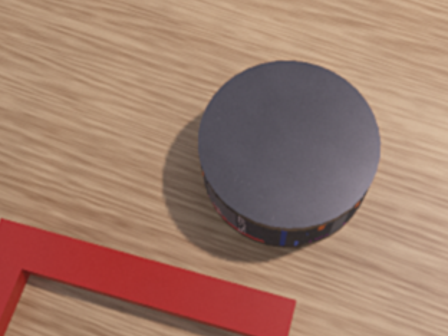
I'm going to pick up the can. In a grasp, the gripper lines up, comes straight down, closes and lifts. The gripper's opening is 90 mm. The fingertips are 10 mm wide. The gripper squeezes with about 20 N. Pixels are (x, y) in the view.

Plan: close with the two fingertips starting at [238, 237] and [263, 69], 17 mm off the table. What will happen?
It's held firmly, and lifts cleanly.
